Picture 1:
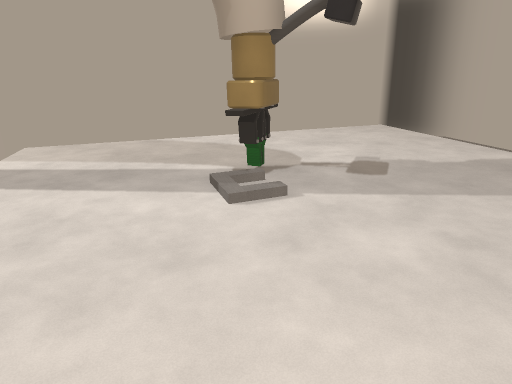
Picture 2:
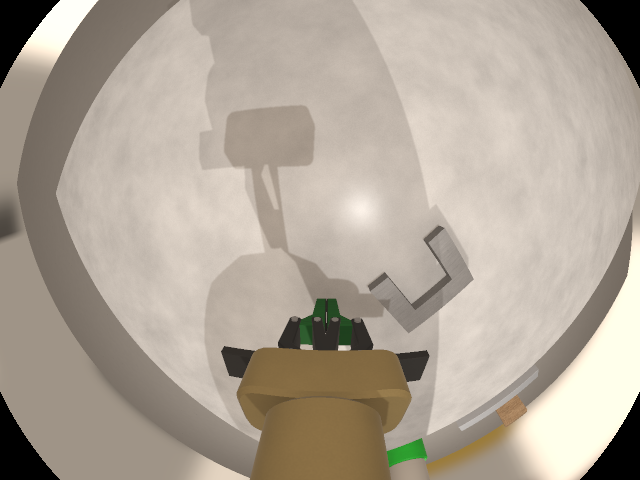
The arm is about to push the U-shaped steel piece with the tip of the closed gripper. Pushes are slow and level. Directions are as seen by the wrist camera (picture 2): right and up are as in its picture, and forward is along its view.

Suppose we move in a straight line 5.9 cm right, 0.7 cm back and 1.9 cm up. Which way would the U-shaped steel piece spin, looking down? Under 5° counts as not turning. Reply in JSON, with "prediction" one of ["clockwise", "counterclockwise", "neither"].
{"prediction": "clockwise"}

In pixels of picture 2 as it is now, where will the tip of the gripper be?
[399, 284]
